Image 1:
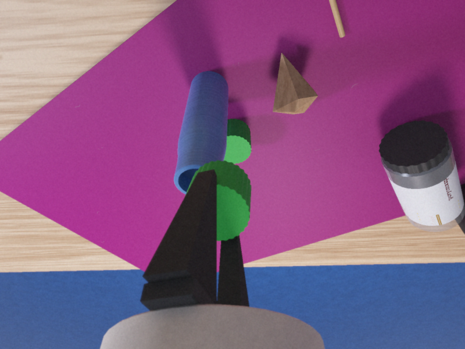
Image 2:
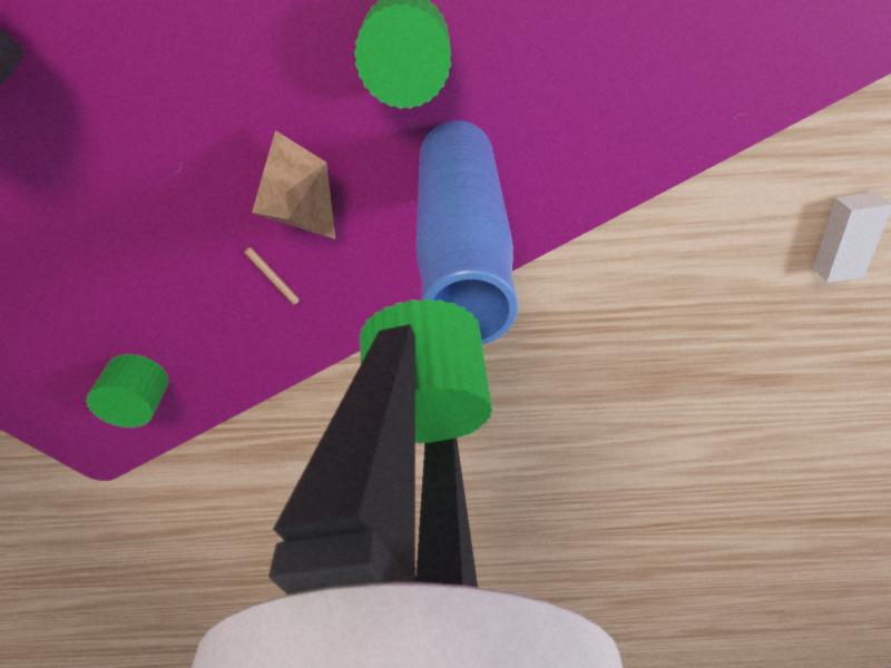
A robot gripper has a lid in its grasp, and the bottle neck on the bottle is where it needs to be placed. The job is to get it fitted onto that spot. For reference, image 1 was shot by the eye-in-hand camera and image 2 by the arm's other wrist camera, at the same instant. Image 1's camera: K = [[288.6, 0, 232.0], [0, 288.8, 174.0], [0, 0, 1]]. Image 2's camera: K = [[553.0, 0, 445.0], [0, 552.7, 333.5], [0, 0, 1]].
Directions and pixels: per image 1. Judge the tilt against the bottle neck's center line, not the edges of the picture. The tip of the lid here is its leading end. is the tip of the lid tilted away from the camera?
yes

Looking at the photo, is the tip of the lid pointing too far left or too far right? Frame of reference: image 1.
It's pointing too far right.

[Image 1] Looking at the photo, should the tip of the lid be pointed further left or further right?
It should be pointed further left.

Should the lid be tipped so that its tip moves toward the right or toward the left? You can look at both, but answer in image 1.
Its tip should move toward the left.

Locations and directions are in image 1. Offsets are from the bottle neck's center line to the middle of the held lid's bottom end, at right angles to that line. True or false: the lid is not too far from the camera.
True

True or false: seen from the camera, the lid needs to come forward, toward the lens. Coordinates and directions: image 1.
False

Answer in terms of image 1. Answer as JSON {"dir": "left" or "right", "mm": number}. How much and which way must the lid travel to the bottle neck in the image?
{"dir": "left", "mm": 14.9}
